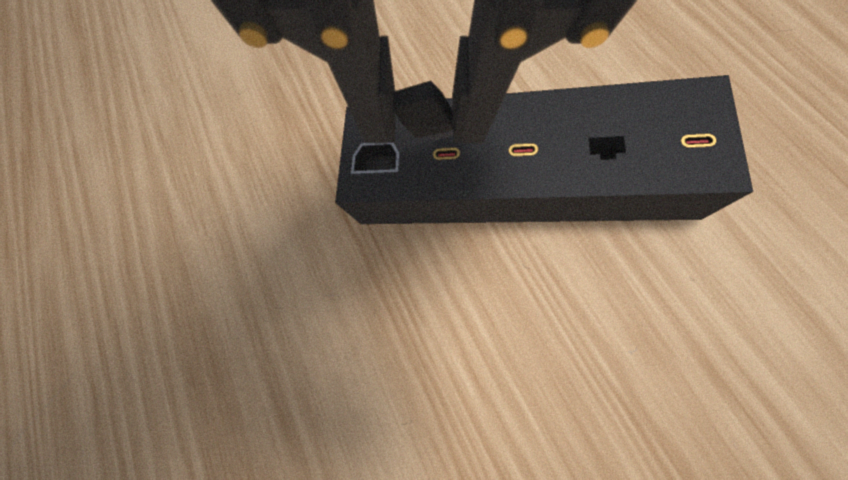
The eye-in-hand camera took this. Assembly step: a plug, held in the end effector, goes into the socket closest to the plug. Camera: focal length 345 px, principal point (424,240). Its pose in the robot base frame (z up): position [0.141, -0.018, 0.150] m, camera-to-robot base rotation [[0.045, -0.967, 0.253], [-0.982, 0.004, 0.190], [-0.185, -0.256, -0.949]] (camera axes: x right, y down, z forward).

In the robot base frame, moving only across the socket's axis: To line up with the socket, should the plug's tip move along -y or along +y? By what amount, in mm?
-y, 0.5 mm

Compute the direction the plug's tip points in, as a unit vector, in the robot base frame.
[0.04, -0.21, -0.98]

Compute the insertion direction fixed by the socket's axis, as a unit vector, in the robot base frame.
[0.00, 0.00, -1.00]

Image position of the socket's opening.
(446,153)

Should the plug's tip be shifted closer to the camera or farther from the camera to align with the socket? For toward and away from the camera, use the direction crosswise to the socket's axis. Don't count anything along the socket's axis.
closer

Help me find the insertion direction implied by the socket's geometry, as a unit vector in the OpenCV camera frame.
[0.18, 0.26, 0.95]

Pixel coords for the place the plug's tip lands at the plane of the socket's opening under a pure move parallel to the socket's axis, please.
(445,150)

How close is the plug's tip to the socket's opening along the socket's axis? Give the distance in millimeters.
10.8 mm

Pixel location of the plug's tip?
(441,135)

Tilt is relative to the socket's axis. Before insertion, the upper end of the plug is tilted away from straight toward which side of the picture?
Left

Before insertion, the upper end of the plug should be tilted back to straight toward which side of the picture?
Right
